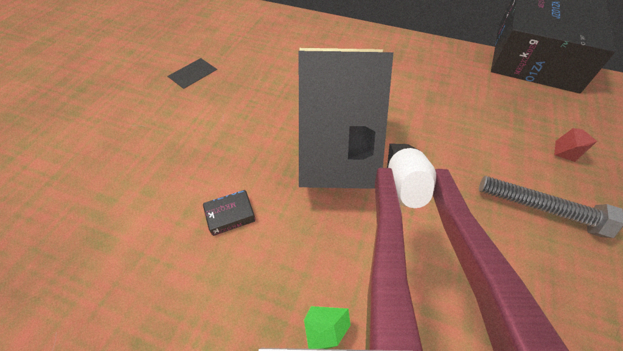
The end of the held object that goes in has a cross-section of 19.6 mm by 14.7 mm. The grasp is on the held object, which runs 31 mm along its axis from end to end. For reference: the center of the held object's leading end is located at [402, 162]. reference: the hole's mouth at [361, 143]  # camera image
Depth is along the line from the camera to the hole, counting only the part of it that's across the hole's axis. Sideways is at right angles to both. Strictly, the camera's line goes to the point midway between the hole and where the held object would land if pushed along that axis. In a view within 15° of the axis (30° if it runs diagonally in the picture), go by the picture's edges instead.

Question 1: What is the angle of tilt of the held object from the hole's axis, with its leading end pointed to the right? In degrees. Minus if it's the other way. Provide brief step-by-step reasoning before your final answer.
Leading end at [402, 162]
30 mm back along its center line: [416, 189]
If it were straight, that would be at [419, 186]
The difference has a component of 4.1 px to the left
At about 2.51 px/mm, that's 4.1 / 2.51 = 1.6 mm
Its back end leans asin(1.6 / 30) = 3° that way, so its leading end points to the right
Answer: 3
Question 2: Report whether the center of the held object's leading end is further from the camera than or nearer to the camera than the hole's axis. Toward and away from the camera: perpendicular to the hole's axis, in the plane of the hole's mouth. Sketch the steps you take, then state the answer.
Leading end at [402, 162], hole at [361, 143]
Gap along the axis ≈ 30.2 mm
Pushed straight in, it lands at [390, 146]
Its miss has a component of 17.4 px further from the camera
Scale that way ≈ 1.65 px/mm
Offset = 17.4 / 1.65 = 10.5 mm
Answer: Further
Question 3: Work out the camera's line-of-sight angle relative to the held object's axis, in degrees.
24 degrees
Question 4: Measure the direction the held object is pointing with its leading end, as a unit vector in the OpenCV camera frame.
[0.05, -0.39, 0.92]
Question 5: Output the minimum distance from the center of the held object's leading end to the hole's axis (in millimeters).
16.7 mm
